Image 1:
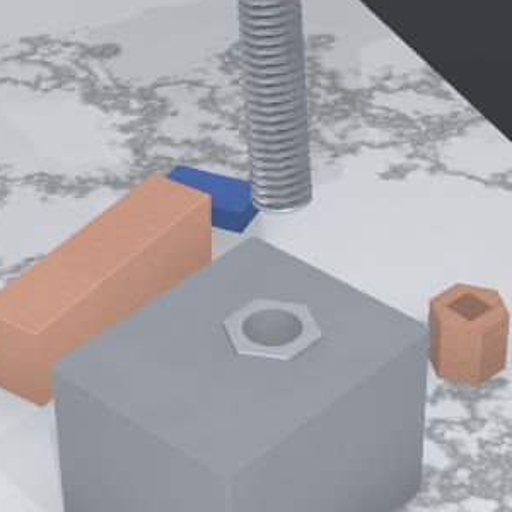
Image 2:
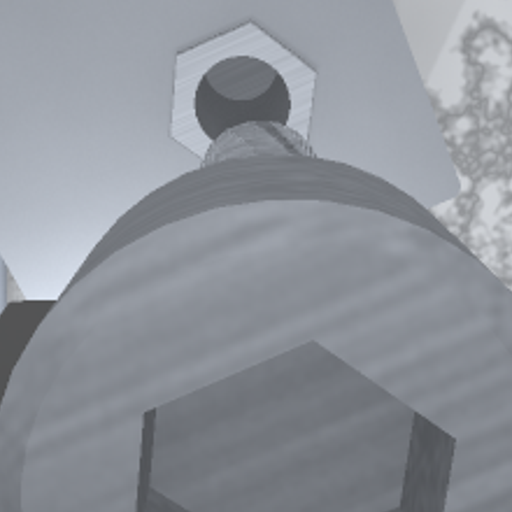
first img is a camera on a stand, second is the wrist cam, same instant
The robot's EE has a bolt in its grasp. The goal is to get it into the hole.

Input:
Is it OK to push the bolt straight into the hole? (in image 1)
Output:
Not yet. Swing the bolt's back end 3 deg right and 5 deg toward the camera, pivoting on its tip. Move the bolt 3 mm left and 2 mm away from the camera. Then push it straight in.
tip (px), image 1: (281, 200)
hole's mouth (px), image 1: (272, 327)
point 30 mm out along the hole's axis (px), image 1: (271, 254)
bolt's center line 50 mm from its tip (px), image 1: (272, 56)
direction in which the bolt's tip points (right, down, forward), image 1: [0.08, 0.87, 0.49]
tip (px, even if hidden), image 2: (260, 180)
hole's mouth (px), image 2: (242, 104)
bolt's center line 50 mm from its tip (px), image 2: (266, 247)
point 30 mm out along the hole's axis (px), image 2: (244, 134)
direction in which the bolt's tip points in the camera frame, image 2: [-0.07, -0.25, 0.97]
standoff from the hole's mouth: 53 mm
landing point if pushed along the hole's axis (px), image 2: (253, 117)
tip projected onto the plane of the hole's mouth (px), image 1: (282, 330)

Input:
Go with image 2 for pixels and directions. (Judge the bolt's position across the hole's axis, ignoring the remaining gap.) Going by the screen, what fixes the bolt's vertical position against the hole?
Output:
Bring it higher

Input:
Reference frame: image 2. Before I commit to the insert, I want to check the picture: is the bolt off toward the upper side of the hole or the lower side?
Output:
It's off toward the lower side in the picture.
